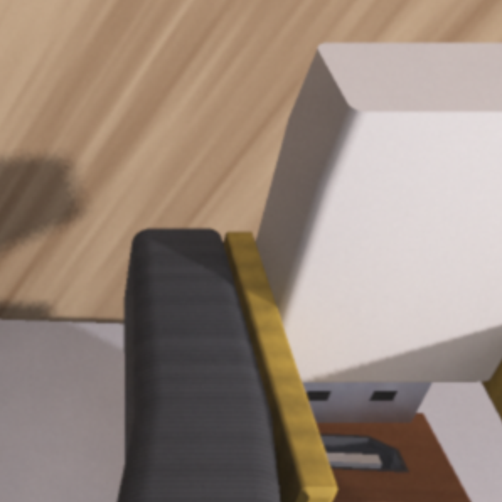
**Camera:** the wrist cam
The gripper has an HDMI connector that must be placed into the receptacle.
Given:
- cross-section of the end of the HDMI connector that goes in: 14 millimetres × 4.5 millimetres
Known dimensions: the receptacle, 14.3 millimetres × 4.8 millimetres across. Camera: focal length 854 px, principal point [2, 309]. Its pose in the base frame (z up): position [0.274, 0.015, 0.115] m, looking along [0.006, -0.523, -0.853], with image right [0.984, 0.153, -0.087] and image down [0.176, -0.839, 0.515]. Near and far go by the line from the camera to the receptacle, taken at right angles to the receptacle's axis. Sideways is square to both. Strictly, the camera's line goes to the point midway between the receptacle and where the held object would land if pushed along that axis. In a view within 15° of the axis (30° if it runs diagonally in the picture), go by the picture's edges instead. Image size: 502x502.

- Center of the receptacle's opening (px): [325, 450]
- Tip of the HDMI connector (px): [331, 406]
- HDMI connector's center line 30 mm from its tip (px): [440, 147]
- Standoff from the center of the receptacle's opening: 6.3 mm
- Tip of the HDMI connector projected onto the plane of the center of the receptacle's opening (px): [320, 455]
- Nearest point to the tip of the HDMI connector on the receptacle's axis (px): [336, 402]
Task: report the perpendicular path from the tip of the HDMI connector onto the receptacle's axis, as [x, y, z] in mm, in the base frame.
[0.7, 0.1, -0.7]
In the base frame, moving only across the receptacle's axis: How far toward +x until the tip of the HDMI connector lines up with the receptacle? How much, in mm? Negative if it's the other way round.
0.7
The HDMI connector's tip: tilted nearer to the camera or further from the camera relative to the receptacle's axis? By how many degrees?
Further, 12°
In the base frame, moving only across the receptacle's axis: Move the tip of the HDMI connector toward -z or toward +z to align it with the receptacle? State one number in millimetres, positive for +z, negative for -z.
-0.7
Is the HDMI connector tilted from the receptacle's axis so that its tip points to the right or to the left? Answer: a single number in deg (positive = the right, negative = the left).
-6
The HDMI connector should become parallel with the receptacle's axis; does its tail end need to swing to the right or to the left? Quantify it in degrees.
Left, 6°
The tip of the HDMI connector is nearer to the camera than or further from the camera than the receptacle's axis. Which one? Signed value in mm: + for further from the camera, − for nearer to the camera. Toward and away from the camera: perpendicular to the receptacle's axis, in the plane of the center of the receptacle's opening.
-0.9
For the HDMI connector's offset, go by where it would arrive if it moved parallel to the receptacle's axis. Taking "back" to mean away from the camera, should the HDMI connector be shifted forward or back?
back
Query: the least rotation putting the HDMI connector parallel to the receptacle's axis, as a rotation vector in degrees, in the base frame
[-13, -2, 2]
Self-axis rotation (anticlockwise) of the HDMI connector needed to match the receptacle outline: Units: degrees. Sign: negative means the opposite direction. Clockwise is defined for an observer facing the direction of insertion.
-5
